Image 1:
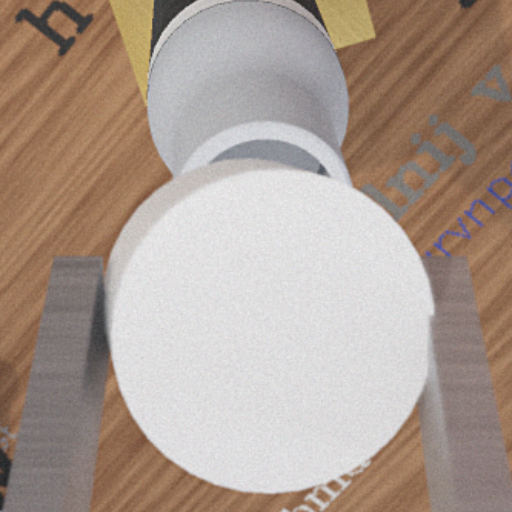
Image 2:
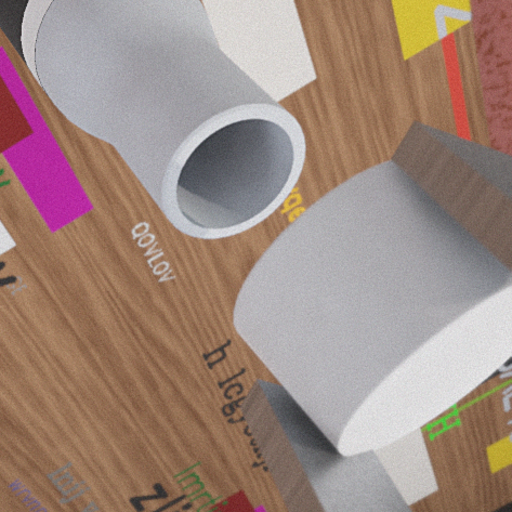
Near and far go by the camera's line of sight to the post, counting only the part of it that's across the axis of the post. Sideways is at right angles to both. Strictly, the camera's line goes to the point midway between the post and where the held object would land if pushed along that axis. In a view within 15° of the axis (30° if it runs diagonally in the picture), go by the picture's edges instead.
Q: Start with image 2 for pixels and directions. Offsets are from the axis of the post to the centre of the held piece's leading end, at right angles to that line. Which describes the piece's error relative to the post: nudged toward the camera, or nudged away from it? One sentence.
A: It's nudged toward the camera.
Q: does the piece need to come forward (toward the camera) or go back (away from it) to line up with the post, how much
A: back, 1.7 mm
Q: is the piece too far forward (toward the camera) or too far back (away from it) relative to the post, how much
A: too far forward, 1.7 mm
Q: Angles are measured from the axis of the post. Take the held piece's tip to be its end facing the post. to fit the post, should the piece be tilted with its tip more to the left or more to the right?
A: right
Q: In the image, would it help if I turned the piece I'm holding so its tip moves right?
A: Yes
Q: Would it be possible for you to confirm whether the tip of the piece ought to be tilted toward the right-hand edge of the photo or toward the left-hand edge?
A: It ought to be tilted toward the right-hand edge.
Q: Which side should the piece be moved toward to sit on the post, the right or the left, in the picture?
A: left
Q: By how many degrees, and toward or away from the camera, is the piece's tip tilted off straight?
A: 17.4 degrees, toward the camera.
